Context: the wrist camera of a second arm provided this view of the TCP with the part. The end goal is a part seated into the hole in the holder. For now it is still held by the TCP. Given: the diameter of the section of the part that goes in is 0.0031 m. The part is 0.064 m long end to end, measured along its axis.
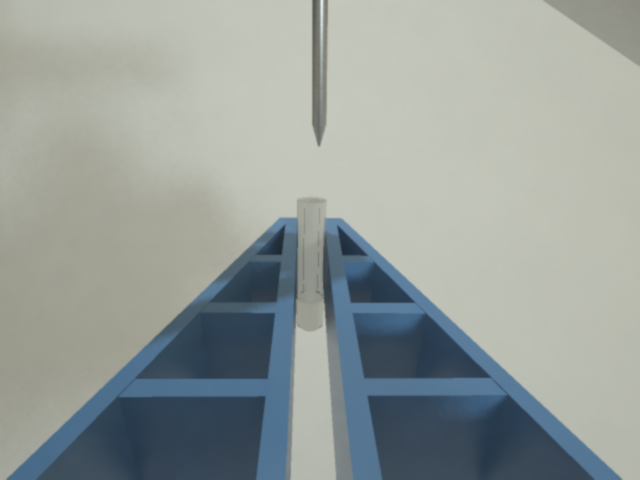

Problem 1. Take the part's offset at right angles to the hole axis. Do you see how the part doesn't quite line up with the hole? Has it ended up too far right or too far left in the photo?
It's ended up too far right.
